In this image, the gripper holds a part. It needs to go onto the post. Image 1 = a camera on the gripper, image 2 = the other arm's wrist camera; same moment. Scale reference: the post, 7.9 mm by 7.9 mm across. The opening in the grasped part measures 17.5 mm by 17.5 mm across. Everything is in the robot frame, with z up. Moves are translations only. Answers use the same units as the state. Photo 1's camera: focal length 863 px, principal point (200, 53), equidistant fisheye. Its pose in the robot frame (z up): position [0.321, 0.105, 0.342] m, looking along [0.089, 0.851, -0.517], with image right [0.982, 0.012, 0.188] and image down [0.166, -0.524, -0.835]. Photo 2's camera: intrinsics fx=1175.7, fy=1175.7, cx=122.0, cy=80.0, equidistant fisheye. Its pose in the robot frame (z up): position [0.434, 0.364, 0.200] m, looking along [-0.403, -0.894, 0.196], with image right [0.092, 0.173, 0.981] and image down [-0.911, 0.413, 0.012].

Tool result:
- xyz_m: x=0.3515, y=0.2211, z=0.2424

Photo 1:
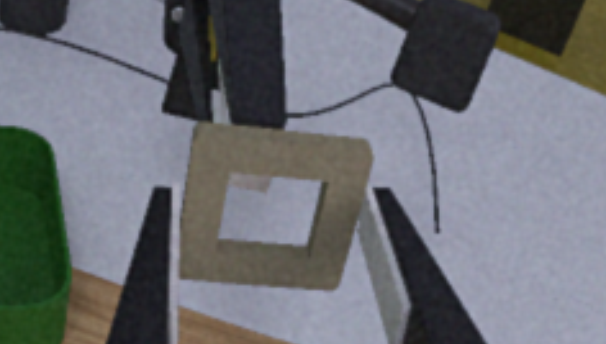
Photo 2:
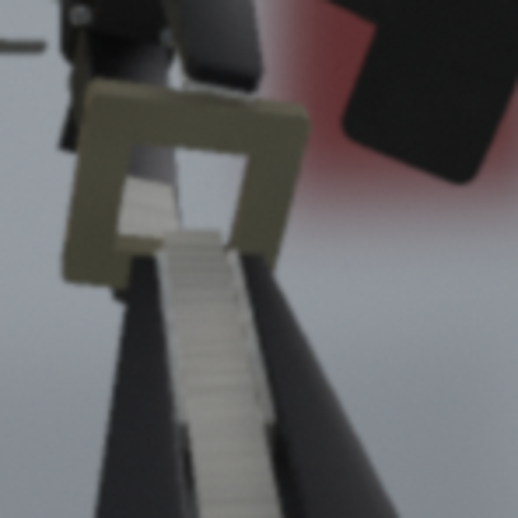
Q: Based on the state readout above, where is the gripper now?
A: x=0.3515, y=0.2211, z=0.2424

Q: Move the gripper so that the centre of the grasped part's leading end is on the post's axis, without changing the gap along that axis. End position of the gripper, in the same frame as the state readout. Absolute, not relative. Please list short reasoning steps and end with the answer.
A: Now at x=0.3515, y=0.2211, z=0.2424
Move by x=-0.0025, y=0.0001, z=0.0005
x: 0.3515 - 0.0025 = 0.3490
y: 0.2211 + 0.0001 = 0.2212
z: 0.2424 + 0.0005 = 0.2429
Answer: x=0.3490, y=0.2212, z=0.2429
